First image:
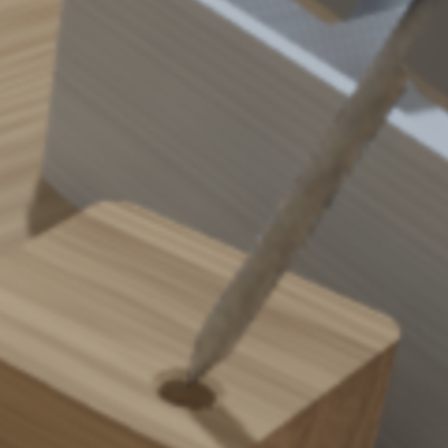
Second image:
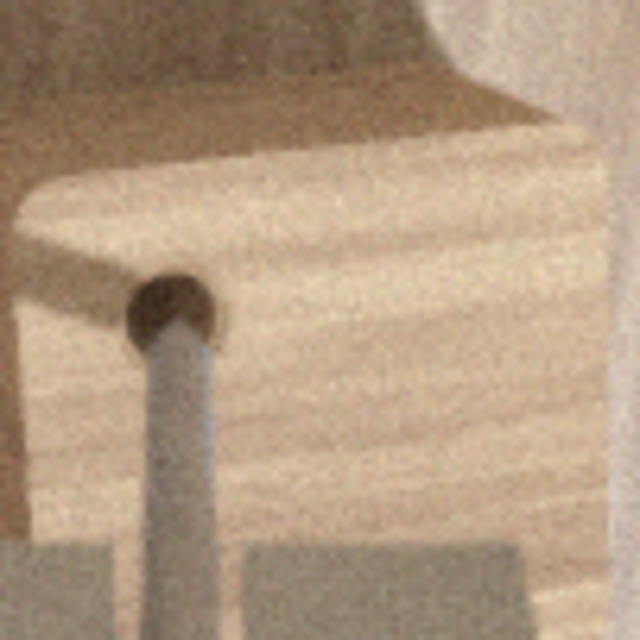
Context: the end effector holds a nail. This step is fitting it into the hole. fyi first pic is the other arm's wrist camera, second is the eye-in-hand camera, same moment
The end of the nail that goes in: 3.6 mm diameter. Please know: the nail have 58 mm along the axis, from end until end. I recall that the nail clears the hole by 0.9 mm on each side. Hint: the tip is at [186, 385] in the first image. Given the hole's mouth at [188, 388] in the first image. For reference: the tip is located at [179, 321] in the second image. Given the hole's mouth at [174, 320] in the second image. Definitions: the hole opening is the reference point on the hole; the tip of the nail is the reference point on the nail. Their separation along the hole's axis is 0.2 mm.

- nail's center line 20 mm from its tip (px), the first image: [292, 223]
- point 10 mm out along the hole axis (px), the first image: [203, 298]
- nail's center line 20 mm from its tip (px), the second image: [179, 484]
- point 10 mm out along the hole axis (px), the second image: [227, 366]
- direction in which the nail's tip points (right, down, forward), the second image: [-0.01, -0.46, 0.89]
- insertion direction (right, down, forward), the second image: [-0.29, -0.29, 0.91]
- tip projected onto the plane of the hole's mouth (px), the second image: [178, 320]
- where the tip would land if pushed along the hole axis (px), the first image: [186, 387]
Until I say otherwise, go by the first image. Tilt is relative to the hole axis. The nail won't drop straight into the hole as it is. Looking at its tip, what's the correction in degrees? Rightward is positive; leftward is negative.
+19°
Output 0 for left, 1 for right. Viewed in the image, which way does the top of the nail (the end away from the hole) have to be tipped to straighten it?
0
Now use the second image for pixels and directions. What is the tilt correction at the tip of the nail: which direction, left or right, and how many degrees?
Left, 16°
